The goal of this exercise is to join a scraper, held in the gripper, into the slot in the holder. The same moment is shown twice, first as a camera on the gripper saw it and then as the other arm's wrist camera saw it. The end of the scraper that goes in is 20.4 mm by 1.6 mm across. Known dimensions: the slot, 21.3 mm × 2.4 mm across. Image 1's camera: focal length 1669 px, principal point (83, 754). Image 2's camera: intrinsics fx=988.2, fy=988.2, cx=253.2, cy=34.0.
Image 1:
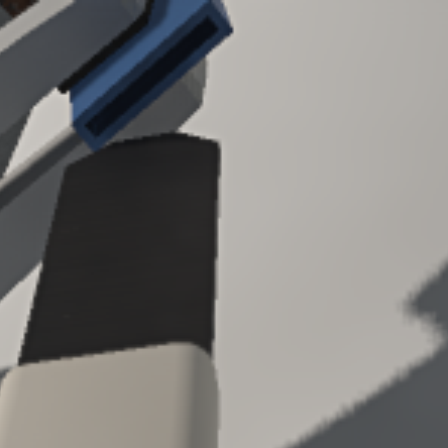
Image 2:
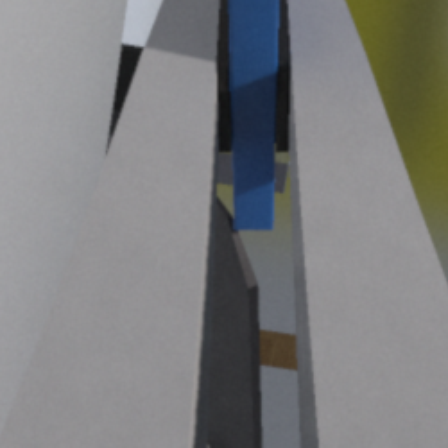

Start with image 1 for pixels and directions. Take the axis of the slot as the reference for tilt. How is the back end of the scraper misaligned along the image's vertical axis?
Tilted down

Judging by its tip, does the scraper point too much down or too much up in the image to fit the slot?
up

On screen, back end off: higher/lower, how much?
Lower, 3°

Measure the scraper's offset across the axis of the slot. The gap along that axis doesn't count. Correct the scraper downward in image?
No

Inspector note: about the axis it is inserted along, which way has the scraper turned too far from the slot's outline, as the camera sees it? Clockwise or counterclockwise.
clockwise

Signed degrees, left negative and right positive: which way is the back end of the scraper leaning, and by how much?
-5°

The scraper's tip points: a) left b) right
b

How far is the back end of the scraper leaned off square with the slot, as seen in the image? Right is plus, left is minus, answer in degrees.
-5°
